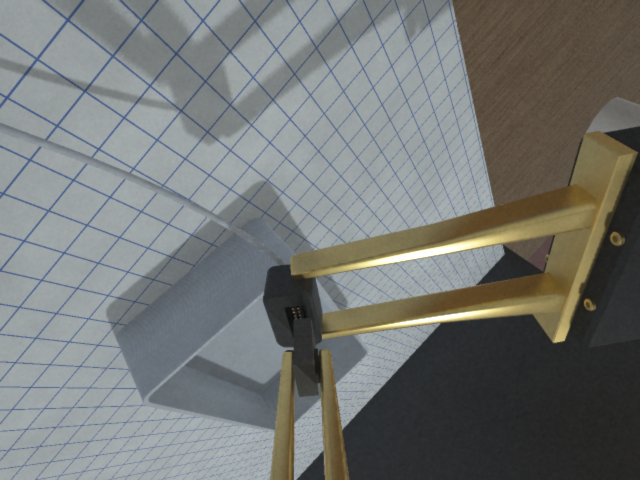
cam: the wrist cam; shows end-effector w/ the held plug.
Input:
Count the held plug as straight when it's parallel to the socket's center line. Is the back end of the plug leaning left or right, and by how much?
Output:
Right, 3°

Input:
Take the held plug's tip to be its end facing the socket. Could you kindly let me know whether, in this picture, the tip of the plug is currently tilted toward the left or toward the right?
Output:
The tip is tilted toward the left.

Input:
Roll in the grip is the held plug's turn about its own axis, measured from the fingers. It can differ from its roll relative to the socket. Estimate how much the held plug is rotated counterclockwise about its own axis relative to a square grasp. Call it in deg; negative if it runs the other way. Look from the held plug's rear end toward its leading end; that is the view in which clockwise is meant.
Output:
6

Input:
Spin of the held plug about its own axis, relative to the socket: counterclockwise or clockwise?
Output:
clockwise

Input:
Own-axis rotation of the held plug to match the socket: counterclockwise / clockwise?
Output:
counterclockwise

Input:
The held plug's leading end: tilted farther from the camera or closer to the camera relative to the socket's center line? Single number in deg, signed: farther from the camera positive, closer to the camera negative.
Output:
2
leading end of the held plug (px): (305, 333)
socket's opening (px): (298, 322)
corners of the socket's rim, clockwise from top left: (284, 307), (303, 305), (311, 335), (293, 337)
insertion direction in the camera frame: [0.01, -0.62, 0.79]
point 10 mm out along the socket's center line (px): (296, 343)
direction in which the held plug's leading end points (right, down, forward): [-0.05, -0.59, 0.81]
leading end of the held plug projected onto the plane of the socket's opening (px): (305, 326)
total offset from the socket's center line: 4 mm
